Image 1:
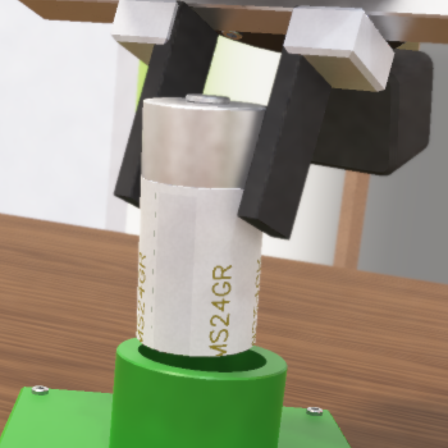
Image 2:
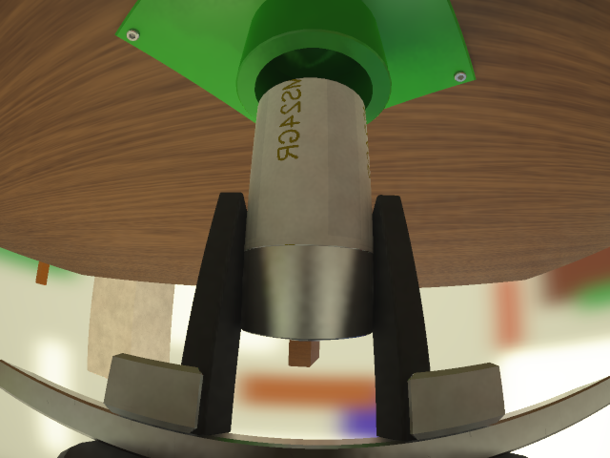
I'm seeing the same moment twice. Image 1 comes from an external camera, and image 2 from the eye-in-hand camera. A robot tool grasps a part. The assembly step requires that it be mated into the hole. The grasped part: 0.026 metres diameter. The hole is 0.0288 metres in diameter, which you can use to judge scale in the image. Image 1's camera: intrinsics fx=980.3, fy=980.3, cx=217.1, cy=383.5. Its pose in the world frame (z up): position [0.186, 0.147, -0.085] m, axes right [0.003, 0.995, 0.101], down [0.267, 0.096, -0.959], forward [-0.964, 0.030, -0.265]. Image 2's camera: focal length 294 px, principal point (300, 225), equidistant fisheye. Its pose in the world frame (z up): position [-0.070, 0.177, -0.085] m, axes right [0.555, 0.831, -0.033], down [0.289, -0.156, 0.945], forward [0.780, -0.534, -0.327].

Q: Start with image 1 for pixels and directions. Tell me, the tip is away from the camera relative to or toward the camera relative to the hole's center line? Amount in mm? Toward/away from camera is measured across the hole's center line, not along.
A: toward, 1.9 mm
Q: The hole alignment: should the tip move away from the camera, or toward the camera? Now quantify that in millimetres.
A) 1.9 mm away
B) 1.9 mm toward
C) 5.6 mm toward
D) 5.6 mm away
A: A
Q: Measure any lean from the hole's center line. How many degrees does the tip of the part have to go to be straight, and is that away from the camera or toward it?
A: 4°, toward the camera
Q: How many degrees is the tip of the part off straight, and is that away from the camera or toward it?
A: 4°, away from the camera
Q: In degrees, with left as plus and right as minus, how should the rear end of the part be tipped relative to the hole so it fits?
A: -3°
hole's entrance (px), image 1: (202, 354)
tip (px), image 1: (196, 339)
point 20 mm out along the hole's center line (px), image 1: (211, 265)
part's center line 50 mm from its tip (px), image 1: (207, 102)
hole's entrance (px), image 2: (313, 94)
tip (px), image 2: (311, 112)
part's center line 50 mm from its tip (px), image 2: (306, 331)
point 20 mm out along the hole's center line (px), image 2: (312, 162)
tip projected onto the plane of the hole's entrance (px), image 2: (311, 101)
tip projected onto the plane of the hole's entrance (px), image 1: (194, 355)
